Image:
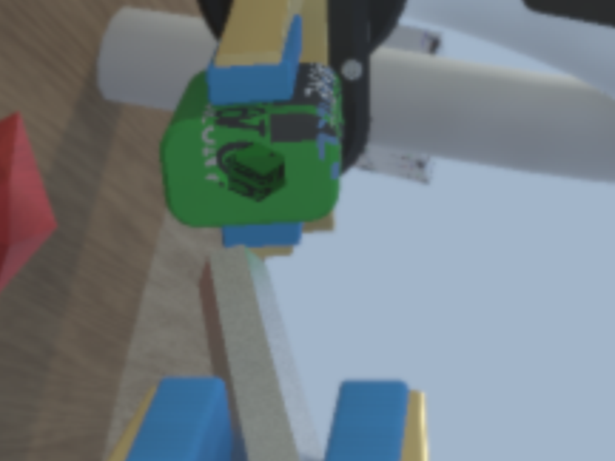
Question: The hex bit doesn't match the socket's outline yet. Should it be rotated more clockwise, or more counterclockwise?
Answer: It should be rotated more counterclockwise.
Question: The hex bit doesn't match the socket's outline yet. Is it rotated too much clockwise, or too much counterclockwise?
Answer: It's rotated too much clockwise.
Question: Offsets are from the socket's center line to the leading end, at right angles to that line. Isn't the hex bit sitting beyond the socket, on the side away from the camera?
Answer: Yes
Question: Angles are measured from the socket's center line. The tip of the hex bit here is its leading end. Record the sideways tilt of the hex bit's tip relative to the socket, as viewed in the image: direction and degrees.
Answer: Left, 11.0°
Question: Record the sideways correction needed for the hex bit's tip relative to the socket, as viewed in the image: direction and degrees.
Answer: Right, 11.0°
